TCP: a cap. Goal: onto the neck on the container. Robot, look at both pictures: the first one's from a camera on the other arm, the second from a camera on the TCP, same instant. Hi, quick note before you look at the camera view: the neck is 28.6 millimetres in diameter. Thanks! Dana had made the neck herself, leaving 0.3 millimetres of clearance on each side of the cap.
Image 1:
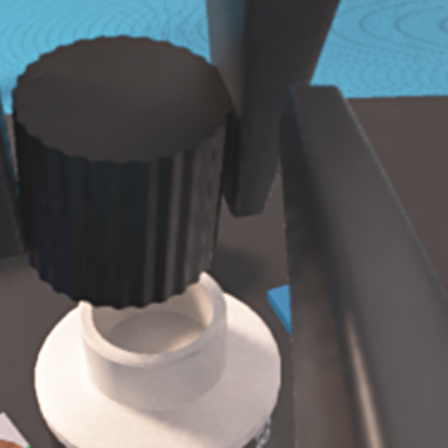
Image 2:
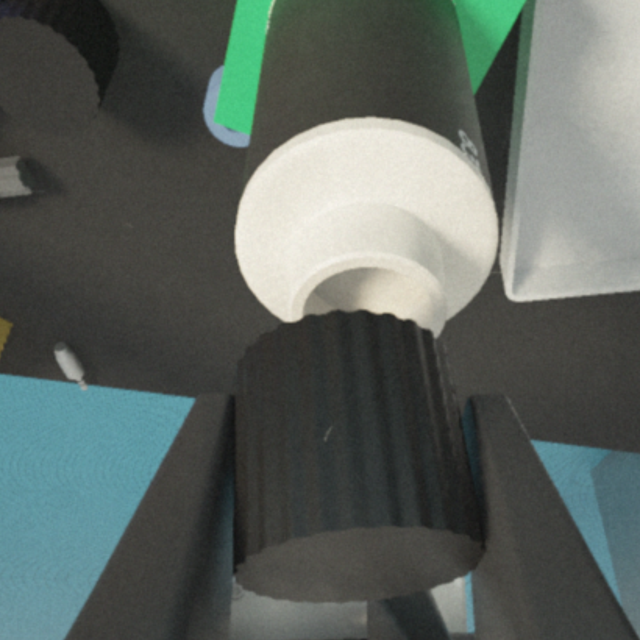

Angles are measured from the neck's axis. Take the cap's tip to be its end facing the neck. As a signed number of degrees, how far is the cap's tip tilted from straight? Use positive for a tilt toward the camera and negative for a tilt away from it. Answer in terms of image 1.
-4.6°
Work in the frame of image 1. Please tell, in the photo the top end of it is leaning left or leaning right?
right
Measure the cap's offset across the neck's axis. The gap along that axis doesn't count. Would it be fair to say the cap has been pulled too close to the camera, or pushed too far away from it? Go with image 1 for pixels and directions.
pushed
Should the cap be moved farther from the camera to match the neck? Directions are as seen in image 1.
No
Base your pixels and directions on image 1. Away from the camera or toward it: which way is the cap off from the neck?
away
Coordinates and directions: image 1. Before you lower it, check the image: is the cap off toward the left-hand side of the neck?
Yes
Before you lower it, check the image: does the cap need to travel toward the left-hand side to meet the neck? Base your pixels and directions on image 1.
No
